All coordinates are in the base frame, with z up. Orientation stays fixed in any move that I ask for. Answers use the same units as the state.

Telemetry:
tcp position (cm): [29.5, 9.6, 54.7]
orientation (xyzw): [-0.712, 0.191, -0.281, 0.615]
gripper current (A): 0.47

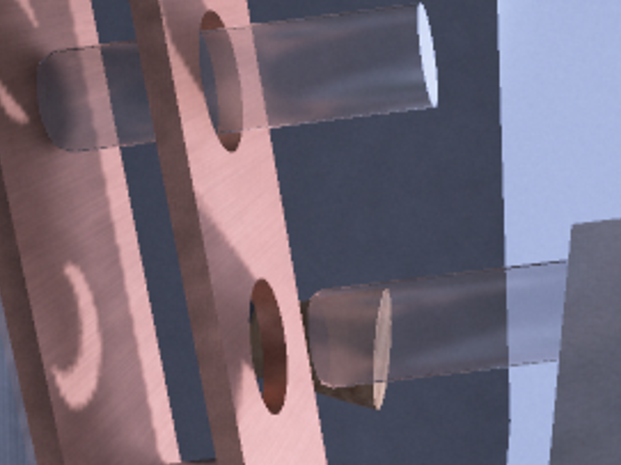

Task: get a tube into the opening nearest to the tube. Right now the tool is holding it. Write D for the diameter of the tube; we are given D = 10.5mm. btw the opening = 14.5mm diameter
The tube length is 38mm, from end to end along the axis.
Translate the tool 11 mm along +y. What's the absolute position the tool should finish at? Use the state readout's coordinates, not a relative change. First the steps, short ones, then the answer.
Now at [29.5, 9.6, 54.7]
Move by [0.0, 1.1, 0.0]
x: 29.5 + 0.0 = 29.5
y: 9.6 + 1.1 = 10.7
z: 54.7 + 0.0 = 54.7
Answer: [29.5, 10.7, 54.7]
